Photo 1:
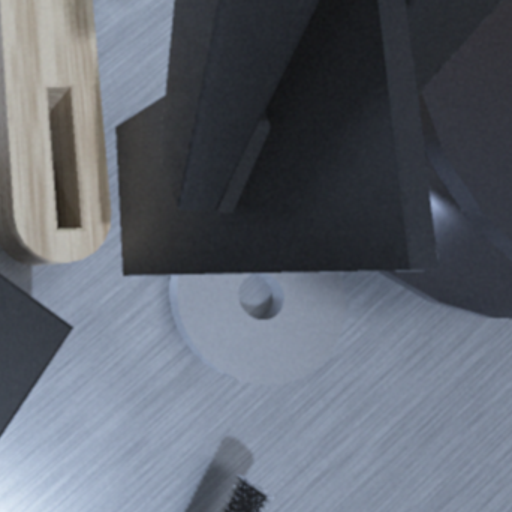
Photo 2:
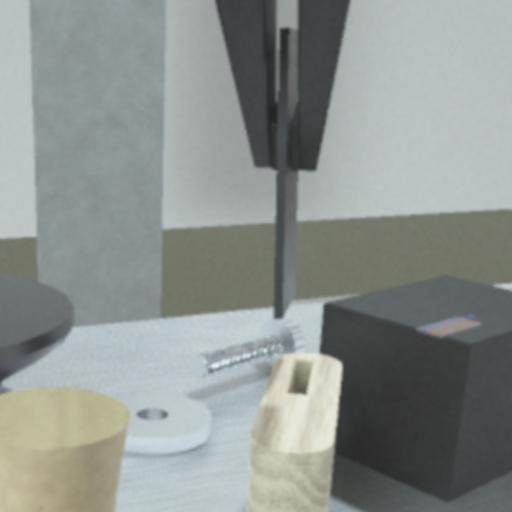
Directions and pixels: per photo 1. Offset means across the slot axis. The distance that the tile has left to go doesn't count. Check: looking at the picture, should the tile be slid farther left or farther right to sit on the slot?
Farther left
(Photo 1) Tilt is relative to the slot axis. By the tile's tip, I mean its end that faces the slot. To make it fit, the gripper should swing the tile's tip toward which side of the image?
Right
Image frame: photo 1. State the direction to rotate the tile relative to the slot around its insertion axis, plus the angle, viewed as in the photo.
counterclockwise, 2°
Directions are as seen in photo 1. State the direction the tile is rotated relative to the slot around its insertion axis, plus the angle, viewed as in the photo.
clockwise, 2°
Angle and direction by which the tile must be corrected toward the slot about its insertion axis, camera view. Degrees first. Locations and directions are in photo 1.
2° counterclockwise
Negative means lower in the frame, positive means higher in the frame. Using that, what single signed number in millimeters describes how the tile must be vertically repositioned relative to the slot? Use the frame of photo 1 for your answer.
+10.0 mm
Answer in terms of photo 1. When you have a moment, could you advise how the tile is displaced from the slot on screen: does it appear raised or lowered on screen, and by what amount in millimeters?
Lowered, 10.0 mm
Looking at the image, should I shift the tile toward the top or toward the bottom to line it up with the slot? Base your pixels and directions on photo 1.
Shift it toward the top of the image.
